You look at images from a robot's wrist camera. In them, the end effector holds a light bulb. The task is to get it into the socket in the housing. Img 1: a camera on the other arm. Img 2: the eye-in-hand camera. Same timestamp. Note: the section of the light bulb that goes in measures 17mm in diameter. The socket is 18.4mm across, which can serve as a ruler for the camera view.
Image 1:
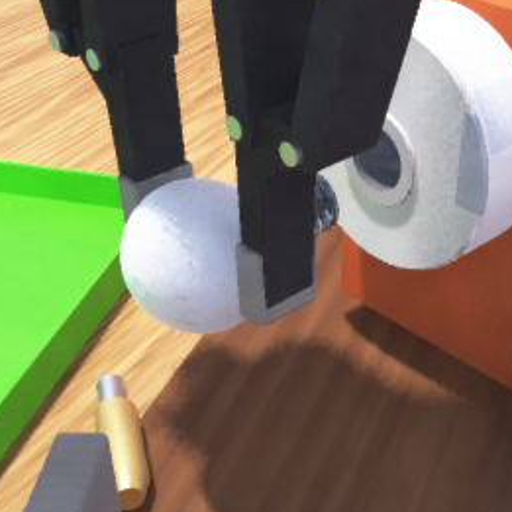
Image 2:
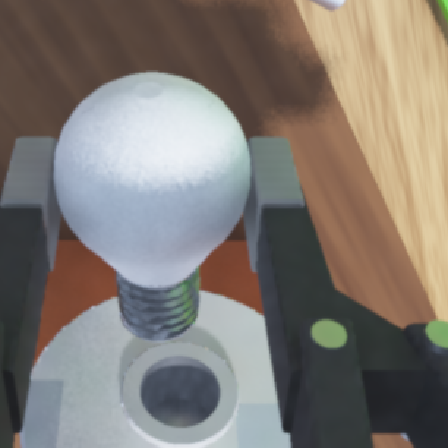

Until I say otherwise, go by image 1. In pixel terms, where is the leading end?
(316,199)
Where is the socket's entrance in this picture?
(375,158)
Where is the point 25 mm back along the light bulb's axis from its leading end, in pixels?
(242,235)
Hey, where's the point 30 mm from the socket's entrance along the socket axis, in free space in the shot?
(293,195)
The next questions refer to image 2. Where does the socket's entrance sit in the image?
(179,390)
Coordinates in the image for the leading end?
(159,310)
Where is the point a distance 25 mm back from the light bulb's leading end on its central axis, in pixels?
(154,223)
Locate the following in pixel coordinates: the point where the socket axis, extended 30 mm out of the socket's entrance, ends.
(183,301)
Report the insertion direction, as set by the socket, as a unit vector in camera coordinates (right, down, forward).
[0.00, 0.83, 0.56]
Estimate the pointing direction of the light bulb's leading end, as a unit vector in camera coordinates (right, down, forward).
[0.04, 0.82, 0.56]
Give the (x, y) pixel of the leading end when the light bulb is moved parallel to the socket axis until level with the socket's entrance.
(158,387)
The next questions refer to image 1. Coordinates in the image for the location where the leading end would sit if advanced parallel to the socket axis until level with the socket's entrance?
(389,166)
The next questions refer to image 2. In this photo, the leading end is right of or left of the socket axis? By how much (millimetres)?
left, 4.8 mm
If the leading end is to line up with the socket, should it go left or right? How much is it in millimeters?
right, 4.8 mm
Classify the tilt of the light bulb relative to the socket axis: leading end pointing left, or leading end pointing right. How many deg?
right, 2 deg
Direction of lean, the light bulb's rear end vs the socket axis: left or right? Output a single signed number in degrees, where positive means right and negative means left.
-2
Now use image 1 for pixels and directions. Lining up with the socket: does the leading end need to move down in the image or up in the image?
up
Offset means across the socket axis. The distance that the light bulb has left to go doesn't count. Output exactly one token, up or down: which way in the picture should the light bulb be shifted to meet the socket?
up
